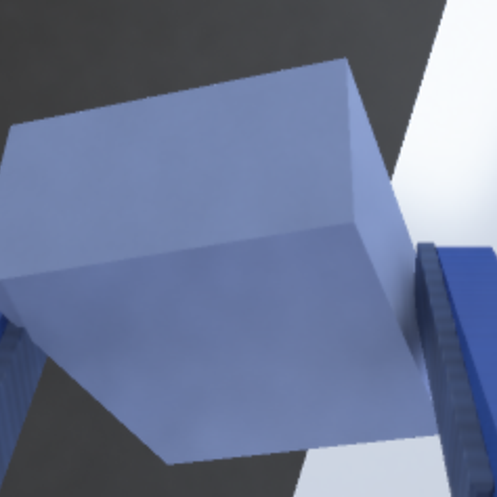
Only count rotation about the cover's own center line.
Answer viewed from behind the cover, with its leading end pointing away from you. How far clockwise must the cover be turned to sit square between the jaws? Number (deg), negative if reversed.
16

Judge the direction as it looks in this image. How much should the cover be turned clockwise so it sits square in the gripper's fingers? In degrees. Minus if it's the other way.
16

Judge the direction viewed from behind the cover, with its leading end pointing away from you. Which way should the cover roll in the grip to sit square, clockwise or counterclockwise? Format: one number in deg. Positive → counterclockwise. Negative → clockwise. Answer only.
-16

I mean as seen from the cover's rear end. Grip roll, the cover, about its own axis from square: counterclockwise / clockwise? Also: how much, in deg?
Counterclockwise, 16 degrees
